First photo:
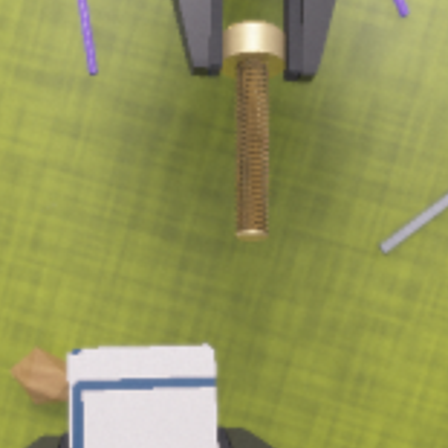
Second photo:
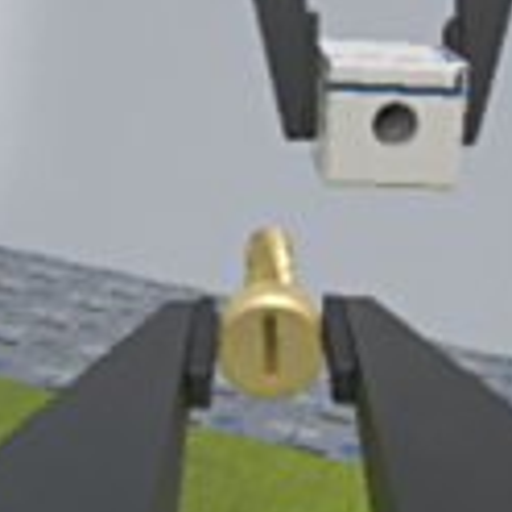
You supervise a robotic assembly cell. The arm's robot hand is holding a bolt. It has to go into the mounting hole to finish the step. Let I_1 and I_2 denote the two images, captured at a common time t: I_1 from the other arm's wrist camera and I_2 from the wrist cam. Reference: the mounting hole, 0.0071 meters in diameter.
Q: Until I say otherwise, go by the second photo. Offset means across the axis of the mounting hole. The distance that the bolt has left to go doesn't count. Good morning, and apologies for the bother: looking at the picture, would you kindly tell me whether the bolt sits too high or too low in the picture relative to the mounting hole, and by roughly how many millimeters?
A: Too low, by 12.0 mm
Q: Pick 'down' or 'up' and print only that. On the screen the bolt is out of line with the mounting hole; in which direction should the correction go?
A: up
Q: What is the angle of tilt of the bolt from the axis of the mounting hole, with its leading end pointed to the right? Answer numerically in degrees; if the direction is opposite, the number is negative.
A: 2
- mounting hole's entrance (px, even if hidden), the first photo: (142, 352)
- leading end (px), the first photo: (252, 237)
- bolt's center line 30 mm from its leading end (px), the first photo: (252, 66)
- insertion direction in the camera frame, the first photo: [0.03, 1.00, -0.08]
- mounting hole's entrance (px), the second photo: (395, 124)
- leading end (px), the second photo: (268, 248)
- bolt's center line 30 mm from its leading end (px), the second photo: (270, 331)
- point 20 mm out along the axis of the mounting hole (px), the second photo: (418, 154)
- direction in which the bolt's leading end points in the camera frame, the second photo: [-0.07, -0.30, 0.95]
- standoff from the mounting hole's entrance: 20.4 mm
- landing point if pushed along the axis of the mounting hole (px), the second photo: (261, 207)
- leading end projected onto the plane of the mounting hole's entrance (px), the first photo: (256, 357)
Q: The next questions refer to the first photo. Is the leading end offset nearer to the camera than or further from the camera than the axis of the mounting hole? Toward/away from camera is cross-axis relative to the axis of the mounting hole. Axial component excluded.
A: further
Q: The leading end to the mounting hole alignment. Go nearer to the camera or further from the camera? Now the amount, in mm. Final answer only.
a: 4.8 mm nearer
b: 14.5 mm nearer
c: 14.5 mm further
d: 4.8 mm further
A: b
